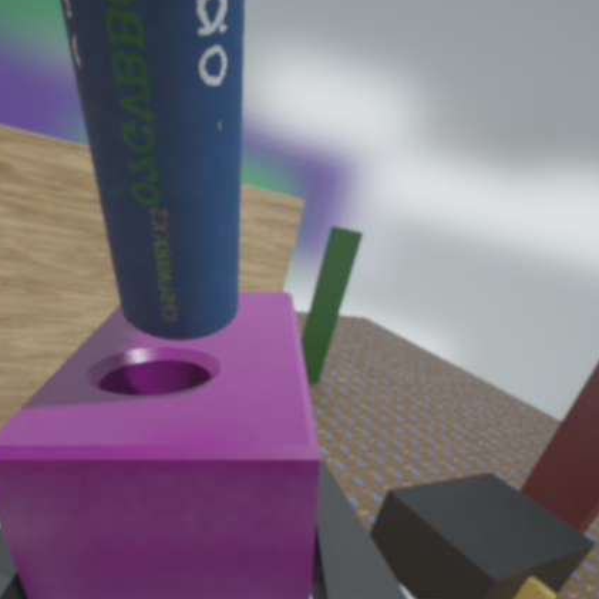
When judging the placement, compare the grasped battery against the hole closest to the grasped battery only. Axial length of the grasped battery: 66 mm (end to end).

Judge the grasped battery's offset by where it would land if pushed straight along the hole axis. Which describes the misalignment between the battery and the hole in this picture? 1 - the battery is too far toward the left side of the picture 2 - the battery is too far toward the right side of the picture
2
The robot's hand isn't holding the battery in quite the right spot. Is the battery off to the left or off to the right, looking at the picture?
It's off to the right.
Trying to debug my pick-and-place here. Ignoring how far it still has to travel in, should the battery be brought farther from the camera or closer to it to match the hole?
Farther
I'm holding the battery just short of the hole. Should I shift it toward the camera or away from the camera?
I should shift it away from the camera.
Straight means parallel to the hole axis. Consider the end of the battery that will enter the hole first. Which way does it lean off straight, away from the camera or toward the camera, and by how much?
Away from the camera, 20°
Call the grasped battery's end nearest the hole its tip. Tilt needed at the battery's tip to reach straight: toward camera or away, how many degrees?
Toward, 20°
